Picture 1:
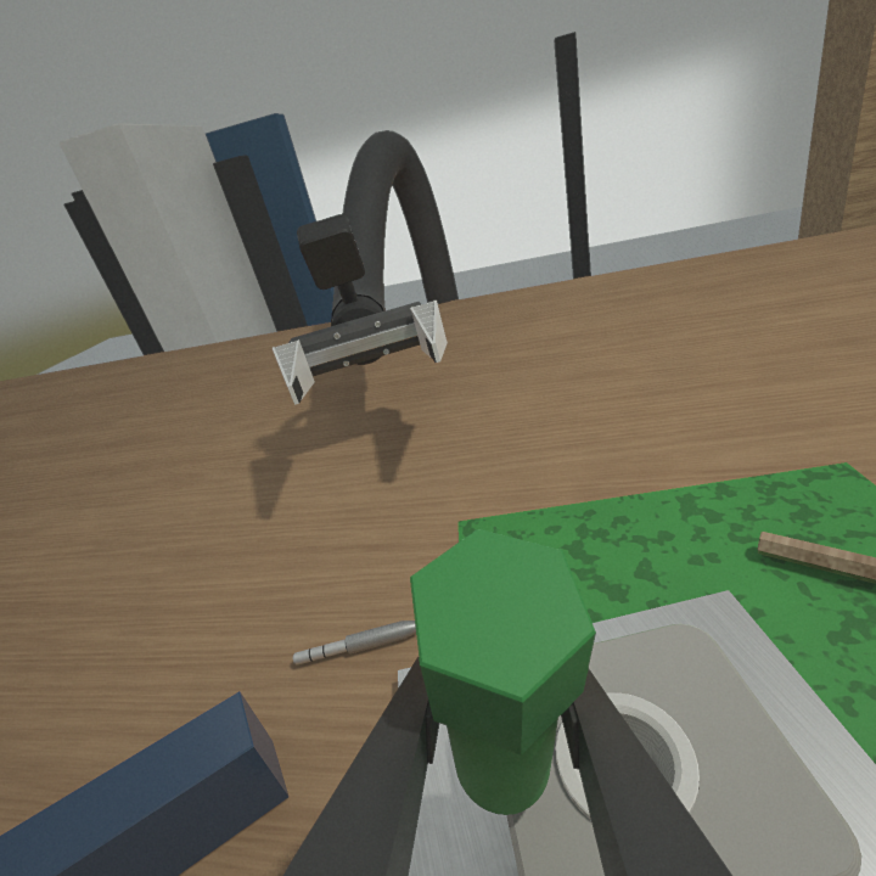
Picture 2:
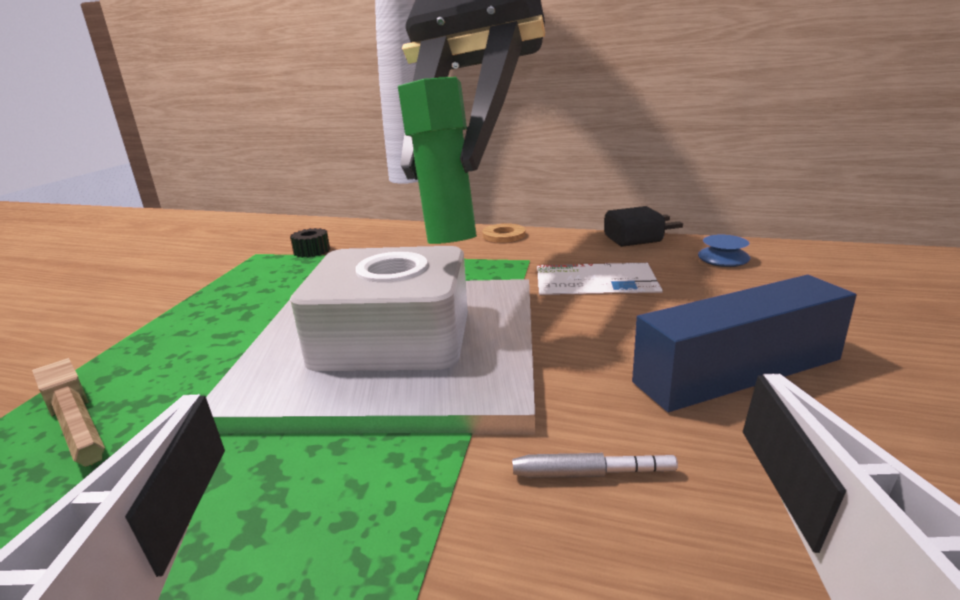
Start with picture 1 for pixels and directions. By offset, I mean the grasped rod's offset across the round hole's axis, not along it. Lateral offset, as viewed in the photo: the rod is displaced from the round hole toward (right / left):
Left

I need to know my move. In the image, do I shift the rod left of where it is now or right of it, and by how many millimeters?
Right of it, 35 mm

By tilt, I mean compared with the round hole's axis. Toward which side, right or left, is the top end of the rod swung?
right

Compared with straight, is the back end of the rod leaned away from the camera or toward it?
Toward the camera

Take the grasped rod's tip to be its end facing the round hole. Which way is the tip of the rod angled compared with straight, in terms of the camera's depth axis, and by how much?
Away from the camera, 11°

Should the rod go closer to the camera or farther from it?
Farther

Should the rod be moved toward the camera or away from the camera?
away from the camera

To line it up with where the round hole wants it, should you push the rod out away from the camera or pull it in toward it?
Push out
